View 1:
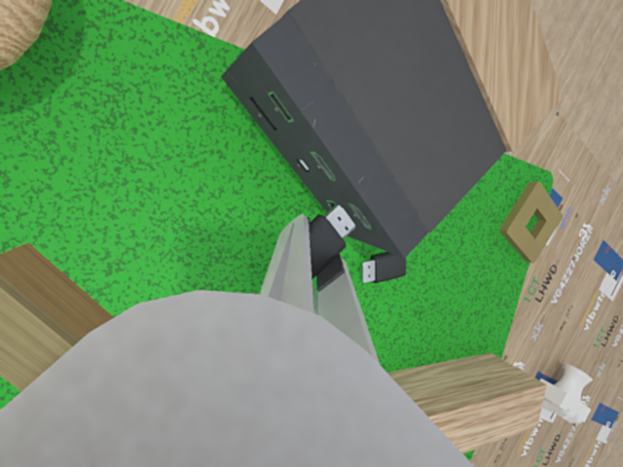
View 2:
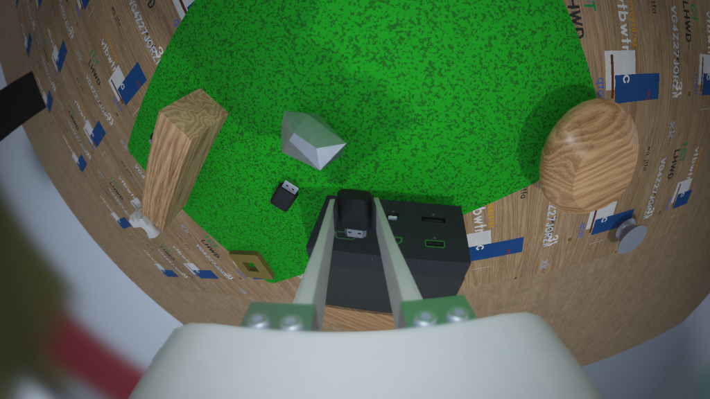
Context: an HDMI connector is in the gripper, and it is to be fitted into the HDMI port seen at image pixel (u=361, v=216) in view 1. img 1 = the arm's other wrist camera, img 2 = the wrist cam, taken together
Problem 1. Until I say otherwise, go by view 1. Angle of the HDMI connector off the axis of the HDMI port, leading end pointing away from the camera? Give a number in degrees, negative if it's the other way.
0
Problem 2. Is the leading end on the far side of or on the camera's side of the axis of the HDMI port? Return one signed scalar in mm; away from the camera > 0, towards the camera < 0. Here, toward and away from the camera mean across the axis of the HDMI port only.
-8
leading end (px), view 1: (347, 216)
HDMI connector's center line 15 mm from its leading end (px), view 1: (323, 238)
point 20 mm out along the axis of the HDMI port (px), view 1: (332, 246)
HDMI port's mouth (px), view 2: (345, 235)
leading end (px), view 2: (355, 235)
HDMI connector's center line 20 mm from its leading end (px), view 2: (354, 212)
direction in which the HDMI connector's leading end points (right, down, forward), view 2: [0.02, 0.79, 0.62]
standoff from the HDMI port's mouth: 7 mm
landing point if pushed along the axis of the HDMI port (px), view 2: (355, 242)
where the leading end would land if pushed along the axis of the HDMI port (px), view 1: (357, 205)
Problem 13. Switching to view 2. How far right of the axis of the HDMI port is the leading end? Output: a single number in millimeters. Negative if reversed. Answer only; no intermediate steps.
7
